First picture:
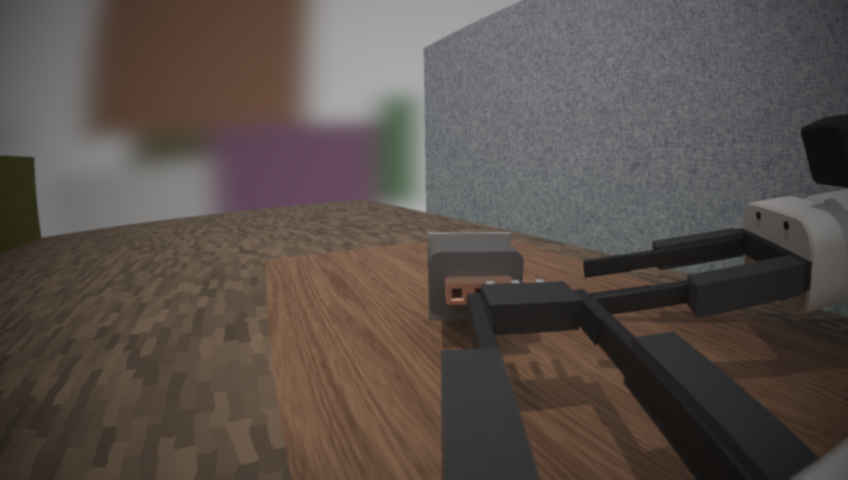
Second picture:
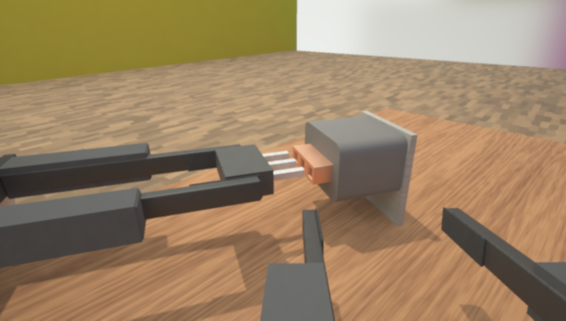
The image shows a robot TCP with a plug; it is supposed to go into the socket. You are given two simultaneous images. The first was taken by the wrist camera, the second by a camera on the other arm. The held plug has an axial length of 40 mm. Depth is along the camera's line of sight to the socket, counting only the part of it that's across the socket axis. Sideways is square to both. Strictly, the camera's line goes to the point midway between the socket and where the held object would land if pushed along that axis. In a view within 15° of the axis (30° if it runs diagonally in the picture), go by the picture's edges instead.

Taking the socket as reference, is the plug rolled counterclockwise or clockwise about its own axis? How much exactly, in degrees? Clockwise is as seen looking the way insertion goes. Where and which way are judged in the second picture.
0°

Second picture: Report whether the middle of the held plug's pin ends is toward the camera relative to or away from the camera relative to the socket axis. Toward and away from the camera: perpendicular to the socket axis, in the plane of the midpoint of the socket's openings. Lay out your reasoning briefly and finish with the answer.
The second picture: leading end at (294, 162), socket at (302, 164)
The first picture: leading end at (514, 283), socket at (480, 293)
Let g be the gap along the axis, d the offset away from the second picture's camera, and s the offset downward in the second picture
s ≈ -1.3 mm
In the second picture it looks 3.8 mm out along the axis: 0.94 g + 0.33 d = 3.8
In the first picture it looks 16.6 mm across the axis (right is positive): -1.0 d + 0.1 s = 16.6
Solving: g = 9.9 mm, d = -16.7 mm
=> toward

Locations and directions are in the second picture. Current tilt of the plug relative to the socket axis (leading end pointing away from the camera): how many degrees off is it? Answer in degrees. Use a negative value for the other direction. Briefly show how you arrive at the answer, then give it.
If it were straight, the plug would be seen about 72° from end-on
It's seen about 72° from end-on
Its rear end leans 72 - 72 = 0°
=> 0
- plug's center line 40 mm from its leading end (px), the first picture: (536, 317)
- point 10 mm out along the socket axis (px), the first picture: (483, 301)
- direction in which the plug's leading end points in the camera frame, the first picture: [0.02, -0.21, 0.98]
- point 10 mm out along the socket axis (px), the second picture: (286, 166)
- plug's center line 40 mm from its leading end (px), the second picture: (220, 173)
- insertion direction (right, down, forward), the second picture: [0.95, -0.13, 0.27]
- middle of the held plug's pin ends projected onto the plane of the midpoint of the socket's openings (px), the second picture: (311, 160)
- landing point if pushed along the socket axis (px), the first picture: (510, 277)
